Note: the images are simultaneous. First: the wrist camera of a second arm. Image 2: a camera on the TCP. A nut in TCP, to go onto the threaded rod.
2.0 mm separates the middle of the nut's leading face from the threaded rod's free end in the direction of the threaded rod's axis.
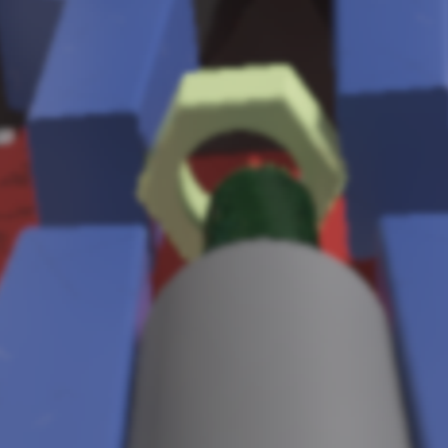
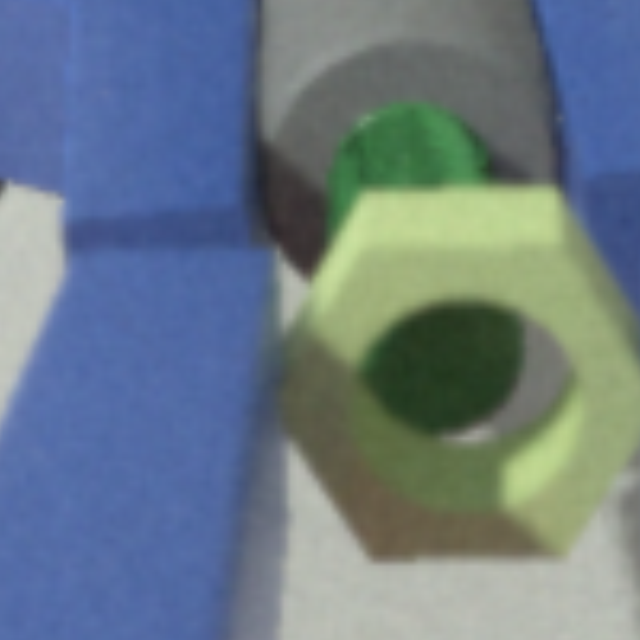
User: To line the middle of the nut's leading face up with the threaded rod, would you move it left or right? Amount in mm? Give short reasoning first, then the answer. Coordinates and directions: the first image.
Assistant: Leading end at [240, 188], threaded rod at [260, 216]
Gap along the axis ≈ 2.0 mm
Pushed straight on, it lands at [240, 198]
Its miss has a component of 19.4 px left
Scale that way ≈ 14.51 px/mm
Offset = 19.4 / 14.51 = 1.3 mm
Final answer: Right, 1.3 mm
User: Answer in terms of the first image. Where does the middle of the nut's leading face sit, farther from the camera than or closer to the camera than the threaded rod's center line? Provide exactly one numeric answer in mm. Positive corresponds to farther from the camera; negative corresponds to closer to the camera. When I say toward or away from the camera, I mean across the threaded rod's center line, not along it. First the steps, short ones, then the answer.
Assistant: The first image: leading end at [240, 188], threaded rod at [260, 216]
The second image: leading end at [463, 340], threaded rod at [430, 356]
Let g be the gap along the axis, d the offset away from the first image's camera, and s the offset to the right in the first image
s ≈ -1.3 mm
In the first image it looks 2.0 mm out along the axis: 0.36 g - 0.93 d - 0.01 s = 2.0
In the second image it looks -0.5 mm out along the axis: 0.38 g + 0.92 d - 0.01 s = -0.5
Solving: g = 2.0 mm, d = -1.4 mm
Final answer: -1.4
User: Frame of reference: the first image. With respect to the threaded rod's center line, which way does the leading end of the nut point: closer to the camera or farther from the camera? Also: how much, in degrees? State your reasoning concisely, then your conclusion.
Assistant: Leading end at [240, 188]
10 mm back along its center line: [245, 138]
If it were straight, that would be at [240, 141]
The difference has a component of 2.6 px closer to the camera
At about 12.76 px/mm, that's 2.6 / 12.76 = 0.2 mm
Its tail end leans asin(0.2 / 10) = 1° that way, so its leading end points farther from the camera
Final answer: Farther, 1°
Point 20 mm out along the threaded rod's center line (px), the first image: [257, 123]
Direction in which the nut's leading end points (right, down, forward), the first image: [-0.08, 0.38, -0.92]
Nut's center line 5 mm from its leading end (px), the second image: [464, 388]
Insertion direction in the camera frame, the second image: [0.04, -0.35, 0.94]
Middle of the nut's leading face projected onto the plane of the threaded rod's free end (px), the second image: [460, 322]
